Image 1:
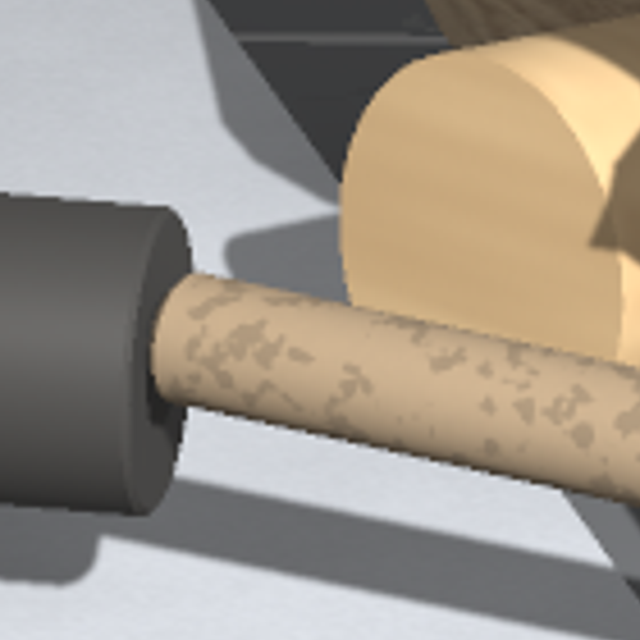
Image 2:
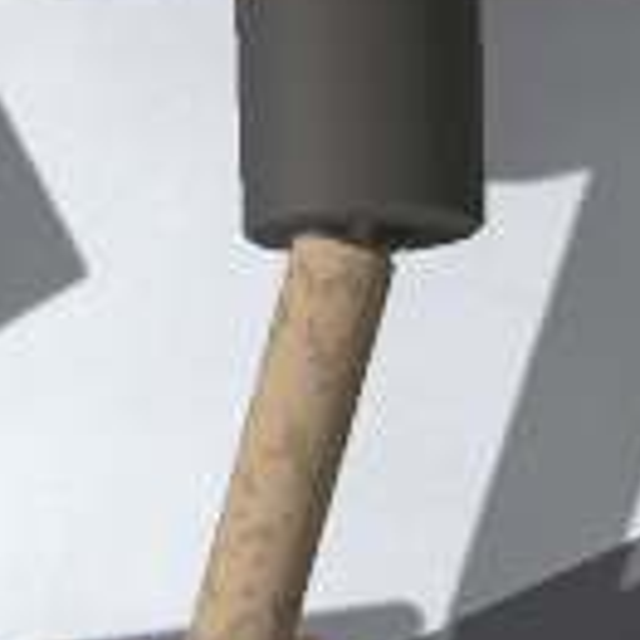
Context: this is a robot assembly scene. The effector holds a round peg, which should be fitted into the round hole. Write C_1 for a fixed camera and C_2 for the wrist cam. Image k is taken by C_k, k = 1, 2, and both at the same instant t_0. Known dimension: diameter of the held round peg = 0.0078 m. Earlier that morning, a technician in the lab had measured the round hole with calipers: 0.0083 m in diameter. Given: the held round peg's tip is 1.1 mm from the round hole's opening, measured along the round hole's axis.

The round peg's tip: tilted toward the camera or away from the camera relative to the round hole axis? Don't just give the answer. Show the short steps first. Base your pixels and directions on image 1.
If it were straight, the round peg would be seen about 78° from end-on
It's seen about 63° from end-on
Its tail end leans 78 - 63 = 15° toward the camera, so its tip points away from the camera
So: away

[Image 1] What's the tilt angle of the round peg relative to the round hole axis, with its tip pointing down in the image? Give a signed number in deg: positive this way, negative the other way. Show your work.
Tip at (176, 335)
20 mm back along its center line: (484, 403)
If it were straight, that would be at (519, 364)
The difference has a component of 41.3 px down in the image
At about 17.38 px/mm, that's 41.3 / 17.38 = 2.4 mm
Its tail end leans asin(2.4 / 20) = 7° that way, so its tip points up in the image
So: -7

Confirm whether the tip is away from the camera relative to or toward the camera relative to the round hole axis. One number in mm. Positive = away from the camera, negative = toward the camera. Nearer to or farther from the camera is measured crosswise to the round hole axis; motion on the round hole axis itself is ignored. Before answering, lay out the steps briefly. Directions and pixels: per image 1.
Image 1: tip at (176, 335), round hole at (162, 362)
Image 2: tip at (347, 244), round hole at (363, 233)
Let g be the gap along the axis, d the offset away from image 1's camera, and s the offset downward in image 1
s ≈ -1.6 mm
In image 1 it looks 0.7 mm out along the axis: 0.98 g + 0.2 d = 0.7
In image 2 it looks -1.2 mm across the axis (right is positive): 0.93 d - 0.37 s = -1.2
Solving: g = 1.1 mm, d = -1.9 mm
So: -1.9
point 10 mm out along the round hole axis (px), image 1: (333, 377)
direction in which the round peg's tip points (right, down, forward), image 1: [-0.93, -0.20, 0.30]
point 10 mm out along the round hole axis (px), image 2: (367, 369)
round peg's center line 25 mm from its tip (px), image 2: (257, 573)
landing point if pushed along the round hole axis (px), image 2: (347, 228)
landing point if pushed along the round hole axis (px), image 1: (158, 334)

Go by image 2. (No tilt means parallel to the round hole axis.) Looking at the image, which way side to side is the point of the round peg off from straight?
Right

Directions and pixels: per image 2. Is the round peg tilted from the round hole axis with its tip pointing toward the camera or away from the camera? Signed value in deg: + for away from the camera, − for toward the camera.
-1
